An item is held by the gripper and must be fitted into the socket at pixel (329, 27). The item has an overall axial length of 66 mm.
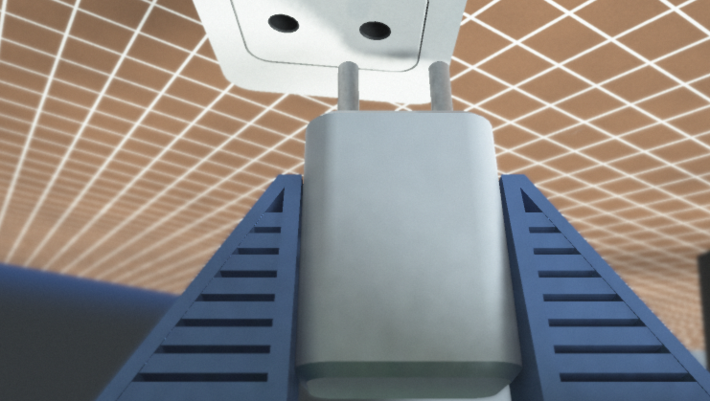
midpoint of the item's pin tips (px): (393, 66)
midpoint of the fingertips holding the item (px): (398, 199)
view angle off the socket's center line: 56 deg
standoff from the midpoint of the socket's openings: 5 mm
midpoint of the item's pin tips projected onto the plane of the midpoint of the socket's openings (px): (395, 46)
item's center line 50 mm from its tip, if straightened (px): (372, 302)
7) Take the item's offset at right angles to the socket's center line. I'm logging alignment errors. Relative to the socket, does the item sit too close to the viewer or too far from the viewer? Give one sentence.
It sits too far from the viewer.
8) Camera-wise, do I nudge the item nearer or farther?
nearer
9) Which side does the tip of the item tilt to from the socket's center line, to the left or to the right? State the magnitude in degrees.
left, 5 deg
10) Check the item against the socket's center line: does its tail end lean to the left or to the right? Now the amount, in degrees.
right, 5 deg
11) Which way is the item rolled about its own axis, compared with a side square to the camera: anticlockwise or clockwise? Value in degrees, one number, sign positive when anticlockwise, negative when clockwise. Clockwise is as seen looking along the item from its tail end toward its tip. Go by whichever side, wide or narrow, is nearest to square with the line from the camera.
-5
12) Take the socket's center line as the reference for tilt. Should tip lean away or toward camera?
toward
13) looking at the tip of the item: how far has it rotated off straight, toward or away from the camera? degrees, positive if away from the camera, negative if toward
+9°
